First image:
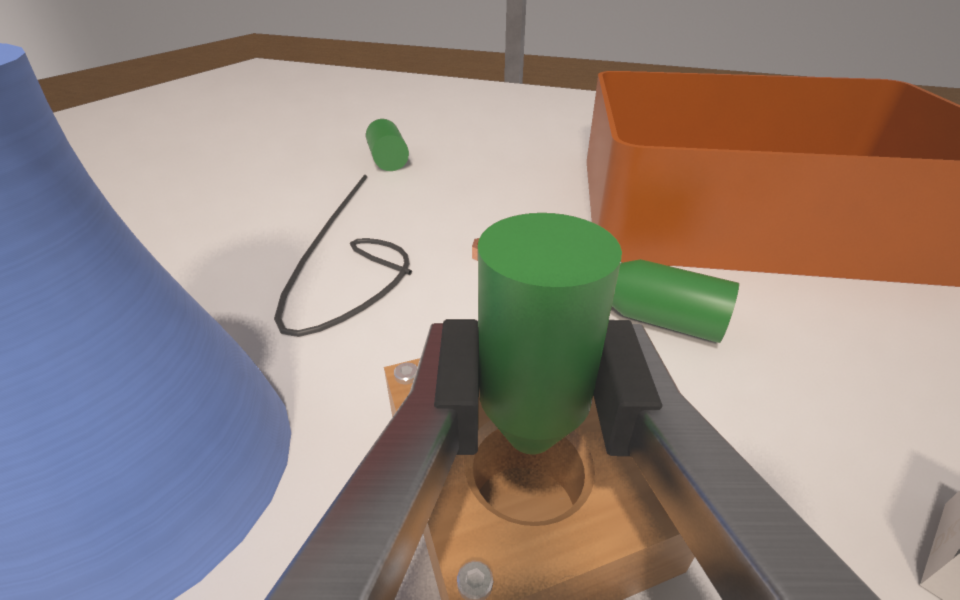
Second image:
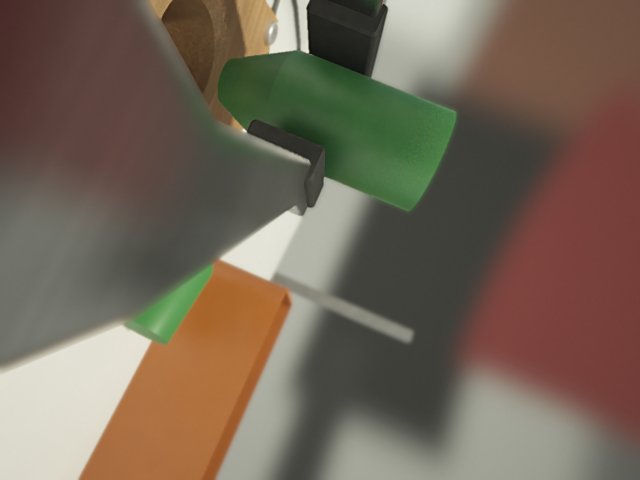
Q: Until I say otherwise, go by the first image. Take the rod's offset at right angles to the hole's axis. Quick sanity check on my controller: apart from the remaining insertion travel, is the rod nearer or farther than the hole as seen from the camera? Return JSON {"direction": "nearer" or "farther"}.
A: {"direction": "farther"}
